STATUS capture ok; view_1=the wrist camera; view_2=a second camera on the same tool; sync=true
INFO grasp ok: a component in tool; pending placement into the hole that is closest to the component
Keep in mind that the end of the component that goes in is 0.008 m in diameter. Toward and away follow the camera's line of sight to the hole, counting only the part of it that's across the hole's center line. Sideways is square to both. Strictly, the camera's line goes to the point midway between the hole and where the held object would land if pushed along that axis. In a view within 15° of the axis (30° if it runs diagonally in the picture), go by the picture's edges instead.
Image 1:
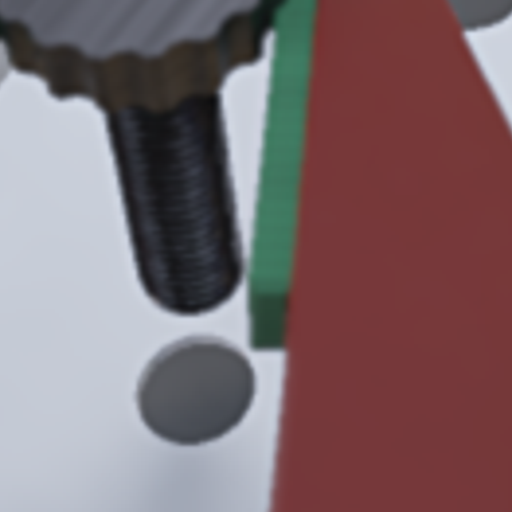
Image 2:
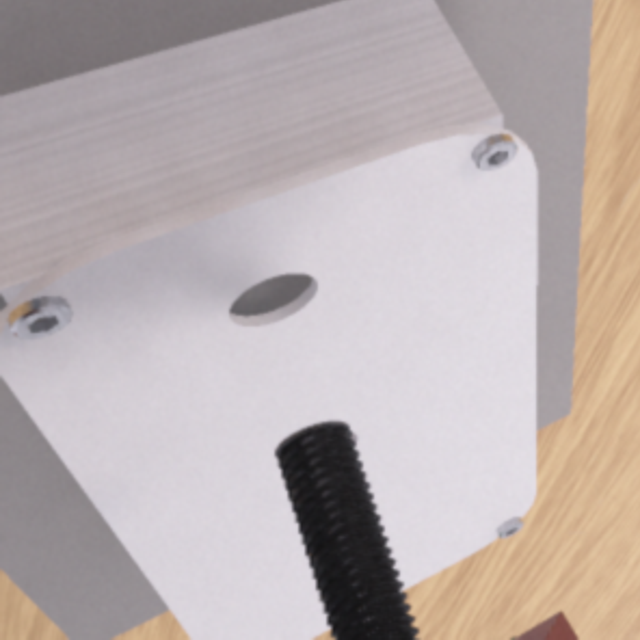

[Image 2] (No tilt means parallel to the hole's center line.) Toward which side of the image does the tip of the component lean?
Right
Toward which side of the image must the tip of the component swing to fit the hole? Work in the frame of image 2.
Left
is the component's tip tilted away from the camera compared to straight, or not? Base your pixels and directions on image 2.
no
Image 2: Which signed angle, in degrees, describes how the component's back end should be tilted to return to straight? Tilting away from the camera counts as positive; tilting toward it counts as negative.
-2.6°
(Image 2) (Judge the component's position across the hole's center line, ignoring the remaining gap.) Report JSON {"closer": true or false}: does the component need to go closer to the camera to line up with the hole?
{"closer": true}
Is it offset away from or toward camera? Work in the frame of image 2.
Away
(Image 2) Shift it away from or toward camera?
Toward
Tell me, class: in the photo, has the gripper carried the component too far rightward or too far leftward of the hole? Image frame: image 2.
It has carried it too far leftward.
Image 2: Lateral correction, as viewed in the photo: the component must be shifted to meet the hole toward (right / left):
Right
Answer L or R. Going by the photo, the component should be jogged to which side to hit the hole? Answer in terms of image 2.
R
